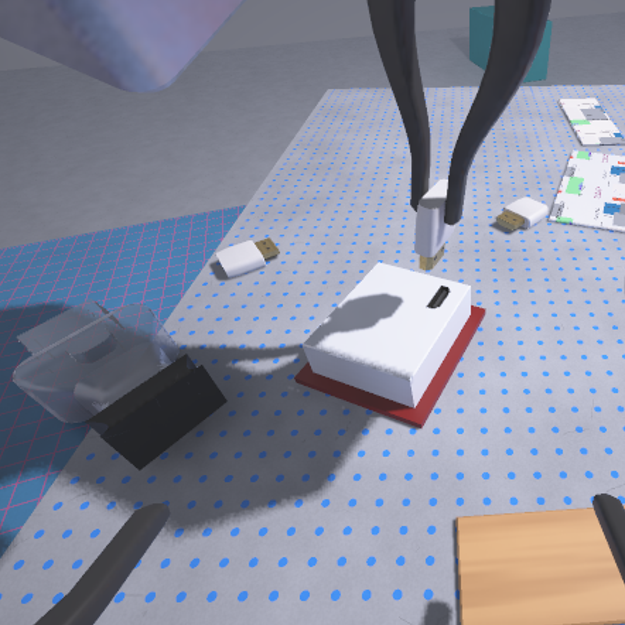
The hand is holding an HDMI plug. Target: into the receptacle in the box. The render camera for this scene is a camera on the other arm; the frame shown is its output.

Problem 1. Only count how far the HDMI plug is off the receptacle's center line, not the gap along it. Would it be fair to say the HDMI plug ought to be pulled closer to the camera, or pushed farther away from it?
pushed
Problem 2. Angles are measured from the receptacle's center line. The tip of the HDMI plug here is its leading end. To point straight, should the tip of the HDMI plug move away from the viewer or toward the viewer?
toward
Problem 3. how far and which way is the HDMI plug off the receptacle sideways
1 mm left
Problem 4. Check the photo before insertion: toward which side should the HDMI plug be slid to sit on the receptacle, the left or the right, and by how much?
The right, 1 mm
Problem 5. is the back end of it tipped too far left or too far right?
right
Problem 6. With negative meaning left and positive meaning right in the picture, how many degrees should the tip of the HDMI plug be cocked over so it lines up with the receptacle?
7.5°
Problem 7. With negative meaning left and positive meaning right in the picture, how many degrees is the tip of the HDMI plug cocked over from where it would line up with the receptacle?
-7.5°
